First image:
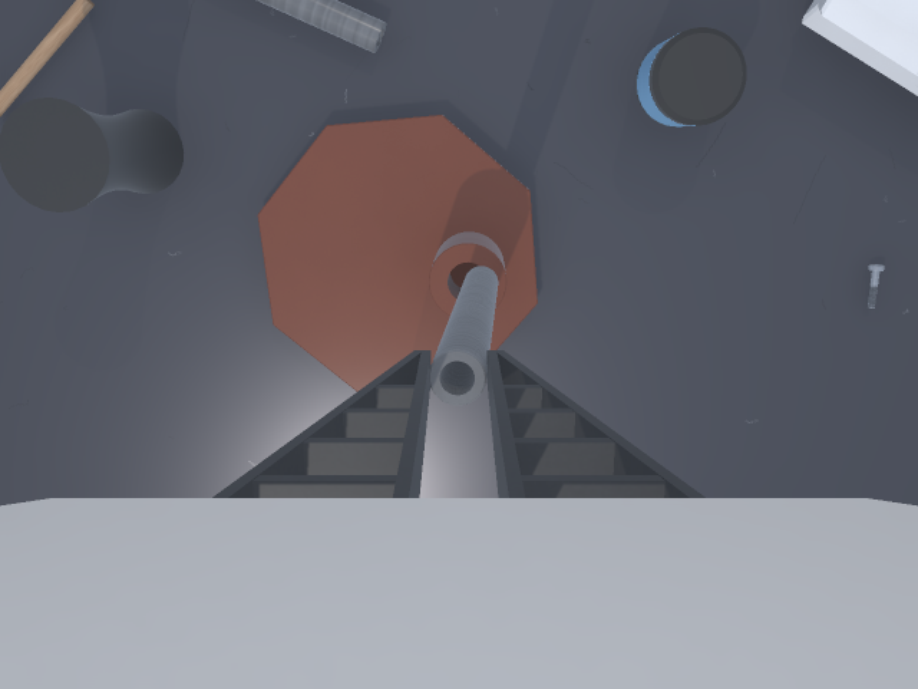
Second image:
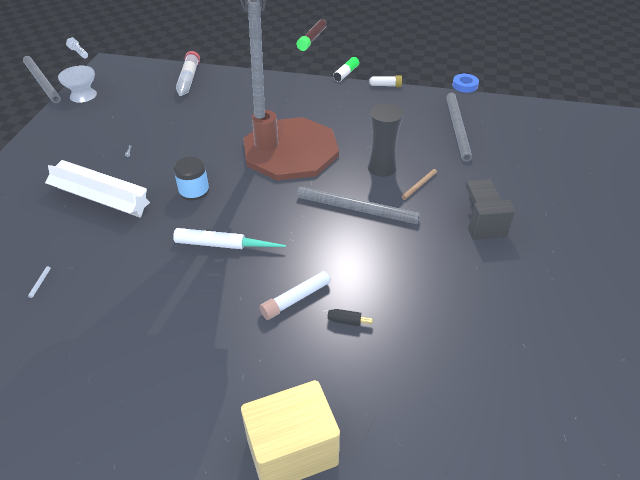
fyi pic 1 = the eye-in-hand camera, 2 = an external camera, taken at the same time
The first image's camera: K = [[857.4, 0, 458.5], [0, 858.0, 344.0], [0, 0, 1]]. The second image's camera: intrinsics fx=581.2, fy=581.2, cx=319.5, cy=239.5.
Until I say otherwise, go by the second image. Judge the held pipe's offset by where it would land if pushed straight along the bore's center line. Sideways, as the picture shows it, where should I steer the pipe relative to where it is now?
Further right
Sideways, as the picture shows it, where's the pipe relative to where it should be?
Too far left
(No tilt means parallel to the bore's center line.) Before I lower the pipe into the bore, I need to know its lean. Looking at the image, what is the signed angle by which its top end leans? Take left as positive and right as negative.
-2°
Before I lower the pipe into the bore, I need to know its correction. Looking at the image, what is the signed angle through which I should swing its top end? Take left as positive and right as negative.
2°
